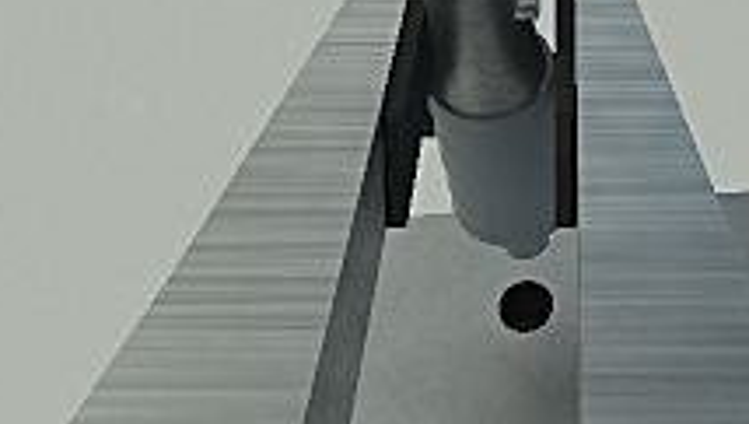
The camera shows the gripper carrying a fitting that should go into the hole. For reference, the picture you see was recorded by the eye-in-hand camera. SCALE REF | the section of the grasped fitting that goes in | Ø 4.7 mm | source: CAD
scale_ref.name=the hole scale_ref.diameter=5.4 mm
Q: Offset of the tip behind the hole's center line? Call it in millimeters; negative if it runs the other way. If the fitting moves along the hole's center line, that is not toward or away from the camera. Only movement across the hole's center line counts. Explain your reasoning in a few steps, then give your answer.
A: Tip at (525, 238), hole at (525, 306)
Gap along the axis ≈ 9.1 mm
Pushed straight in, it lands at (537, 296)
Its miss has a component of 6.5 px away from the viewer
Scale that way ≈ 9.43 px/mm
Offset = 6.5 / 9.43 = 0.7 mm
Answer: 0.7
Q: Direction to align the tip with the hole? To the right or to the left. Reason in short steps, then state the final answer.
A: Tip at (525, 238), hole at (525, 306)
Gap along the axis ≈ 9.1 mm
Pushed straight in, it lands at (537, 296)
Its miss has a component of 13.6 px to the right
Scale that way ≈ 10.47 px/mm
Offset = 13.6 / 10.47 = 1.3 mm
Answer: left
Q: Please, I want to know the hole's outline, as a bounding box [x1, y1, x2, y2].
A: [498, 280, 553, 332]
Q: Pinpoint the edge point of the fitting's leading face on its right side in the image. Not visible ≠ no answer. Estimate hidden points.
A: (550, 231)
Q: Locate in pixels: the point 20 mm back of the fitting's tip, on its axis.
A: (495, 93)
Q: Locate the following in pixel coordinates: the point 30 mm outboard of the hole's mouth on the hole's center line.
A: (480, 96)
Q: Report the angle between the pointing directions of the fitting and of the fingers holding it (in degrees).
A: 71
